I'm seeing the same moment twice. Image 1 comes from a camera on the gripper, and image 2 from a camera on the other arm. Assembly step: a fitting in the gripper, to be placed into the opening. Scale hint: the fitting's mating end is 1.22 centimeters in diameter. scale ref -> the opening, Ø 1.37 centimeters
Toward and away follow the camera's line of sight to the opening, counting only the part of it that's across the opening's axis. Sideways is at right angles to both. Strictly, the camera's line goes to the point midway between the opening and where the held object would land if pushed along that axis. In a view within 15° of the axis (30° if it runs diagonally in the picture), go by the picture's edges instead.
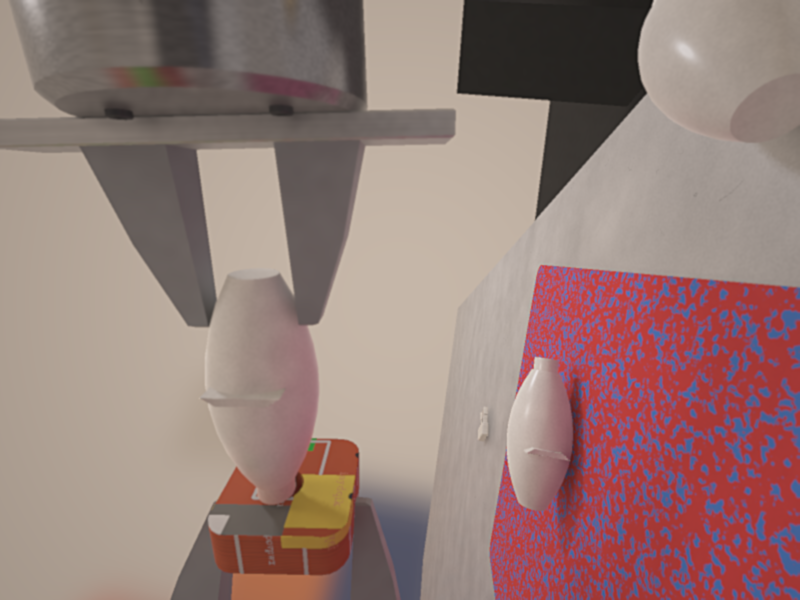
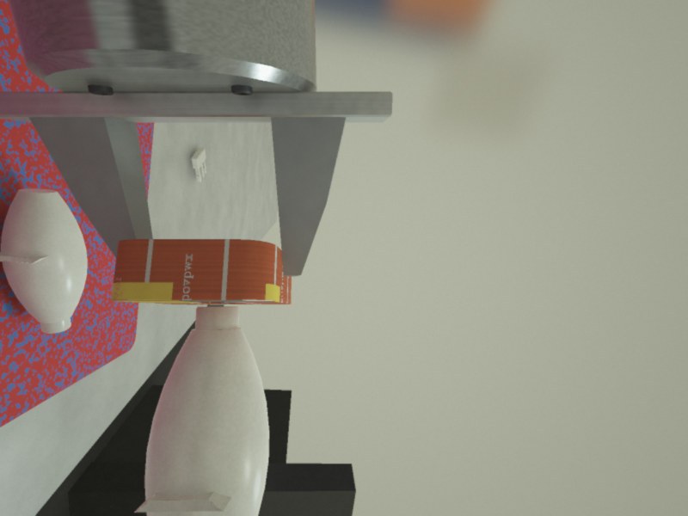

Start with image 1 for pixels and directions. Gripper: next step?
Move the fitting 2.4 mm right and 3.2 mm farther from the camera. Then slide it straight in.
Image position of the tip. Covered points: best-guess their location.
x=276, y=490
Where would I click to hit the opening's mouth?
x=283, y=484
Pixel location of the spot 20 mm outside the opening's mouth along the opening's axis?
x=279, y=436
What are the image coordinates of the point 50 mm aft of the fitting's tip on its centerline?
x=262, y=354
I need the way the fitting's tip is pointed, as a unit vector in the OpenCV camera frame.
[-0.01, 0.95, 0.30]
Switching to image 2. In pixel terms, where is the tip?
x=218, y=306
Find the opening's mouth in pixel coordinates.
x=220, y=302
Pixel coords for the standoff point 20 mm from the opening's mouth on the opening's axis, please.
x=215, y=368
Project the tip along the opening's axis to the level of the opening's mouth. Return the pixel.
x=218, y=302
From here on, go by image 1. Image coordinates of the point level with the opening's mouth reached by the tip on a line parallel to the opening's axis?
x=277, y=493
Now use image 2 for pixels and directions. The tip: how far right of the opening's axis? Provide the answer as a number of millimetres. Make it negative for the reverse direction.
-0.5
